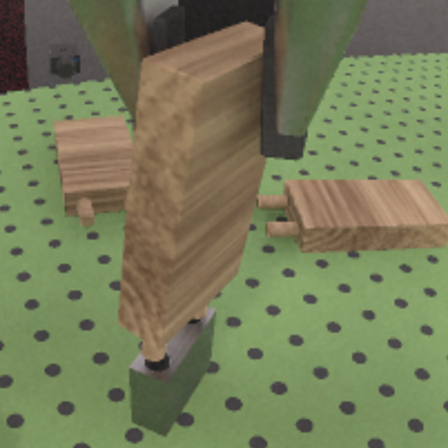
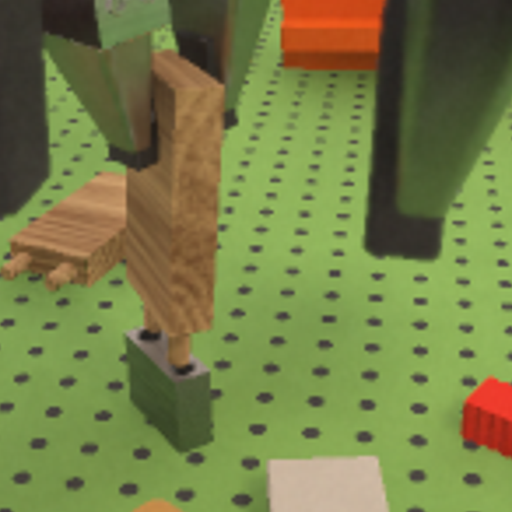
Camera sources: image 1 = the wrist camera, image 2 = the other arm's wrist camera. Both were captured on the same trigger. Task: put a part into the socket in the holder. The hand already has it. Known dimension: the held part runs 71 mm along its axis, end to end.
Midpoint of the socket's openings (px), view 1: (174, 337)
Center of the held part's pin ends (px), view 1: (175, 332)
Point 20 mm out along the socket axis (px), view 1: (177, 274)
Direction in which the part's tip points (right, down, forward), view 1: [-0.16, 0.80, 0.58]
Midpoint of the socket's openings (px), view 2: (165, 351)
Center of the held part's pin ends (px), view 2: (166, 344)
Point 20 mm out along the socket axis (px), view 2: (161, 282)
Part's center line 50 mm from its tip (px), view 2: (171, 157)
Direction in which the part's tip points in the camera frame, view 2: [-0.03, 0.87, 0.50]
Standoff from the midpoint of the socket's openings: 2 mm
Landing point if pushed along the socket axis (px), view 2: (166, 351)
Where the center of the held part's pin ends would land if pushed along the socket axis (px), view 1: (175, 337)
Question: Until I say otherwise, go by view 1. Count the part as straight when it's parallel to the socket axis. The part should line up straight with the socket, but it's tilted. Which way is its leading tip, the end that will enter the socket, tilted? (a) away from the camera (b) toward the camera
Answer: a
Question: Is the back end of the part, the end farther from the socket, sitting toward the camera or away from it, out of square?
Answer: Toward the camera
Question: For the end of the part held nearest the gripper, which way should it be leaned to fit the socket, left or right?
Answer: left
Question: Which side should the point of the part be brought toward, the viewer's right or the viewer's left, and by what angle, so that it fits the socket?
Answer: The viewer's right, 5°
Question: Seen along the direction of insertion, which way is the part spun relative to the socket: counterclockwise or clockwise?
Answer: It's spun clockwise.
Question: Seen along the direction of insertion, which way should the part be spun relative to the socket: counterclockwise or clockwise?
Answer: It should be spun counterclockwise.
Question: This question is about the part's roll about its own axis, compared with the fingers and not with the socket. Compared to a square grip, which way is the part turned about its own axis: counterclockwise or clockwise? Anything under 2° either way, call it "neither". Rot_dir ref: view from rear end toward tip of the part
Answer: Clockwise
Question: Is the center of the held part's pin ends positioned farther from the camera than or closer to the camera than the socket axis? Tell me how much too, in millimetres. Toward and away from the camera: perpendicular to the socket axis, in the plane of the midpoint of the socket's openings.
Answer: 0 mm
